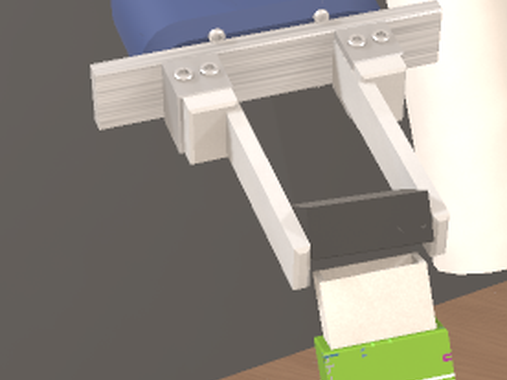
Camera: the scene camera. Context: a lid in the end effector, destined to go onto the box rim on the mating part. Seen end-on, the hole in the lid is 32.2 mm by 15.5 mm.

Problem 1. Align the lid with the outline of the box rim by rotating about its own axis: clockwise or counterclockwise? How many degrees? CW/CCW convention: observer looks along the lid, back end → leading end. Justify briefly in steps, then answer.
Across its leading end, its midline runs from (303, 258) to (423, 239)
Matched to the box rim, that would run from (301, 257) to (425, 240)
So it's rolled about 9° counterclockwise
Answer: 9 deg clockwise

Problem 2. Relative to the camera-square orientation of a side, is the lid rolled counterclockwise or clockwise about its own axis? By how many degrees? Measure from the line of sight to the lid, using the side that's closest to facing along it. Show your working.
Across its leading end, its midline runs from (303, 258) to (423, 239)
Square to the camera, that would run from (301, 256) to (426, 241)
So it's rolled about 17° counterclockwise
Answer: 17 deg counterclockwise

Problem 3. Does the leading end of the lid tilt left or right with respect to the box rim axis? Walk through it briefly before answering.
Leading end at (364, 248)
10 mm back along its center line: (359, 214)
If it were straight, that would be at (358, 215)
The difference has a component of 1.1 px right
At about 3.46 px/mm, that's 1.1 / 3.46 = 0.3 mm
Its back end leans asin(0.3 / 10) = 2° that way, so its leading end points left
Answer: Left

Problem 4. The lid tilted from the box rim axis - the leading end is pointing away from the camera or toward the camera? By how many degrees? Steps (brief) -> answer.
If it were straight, the lid would be seen about 77° from end-on
It's seen about 84° from end-on
Its back end leans 84 - 77 = 7° away from the camera, so its leading end points toward the camera
Answer: 7 deg toward

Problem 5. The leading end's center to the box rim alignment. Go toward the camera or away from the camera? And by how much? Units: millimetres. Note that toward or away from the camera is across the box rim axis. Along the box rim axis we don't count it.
Hard to tell from this view: probably between 6.0 mm toward and 4.0 mm away. A closer look or another angle would help.

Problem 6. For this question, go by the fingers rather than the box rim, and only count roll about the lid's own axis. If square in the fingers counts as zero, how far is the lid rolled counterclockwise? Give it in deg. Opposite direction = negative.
0

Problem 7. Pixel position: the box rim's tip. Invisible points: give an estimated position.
(369, 267)

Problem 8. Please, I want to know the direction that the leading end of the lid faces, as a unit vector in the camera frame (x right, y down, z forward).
[0.11, 0.98, 0.15]

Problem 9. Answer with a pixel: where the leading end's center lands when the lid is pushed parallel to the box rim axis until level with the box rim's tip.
(366, 264)
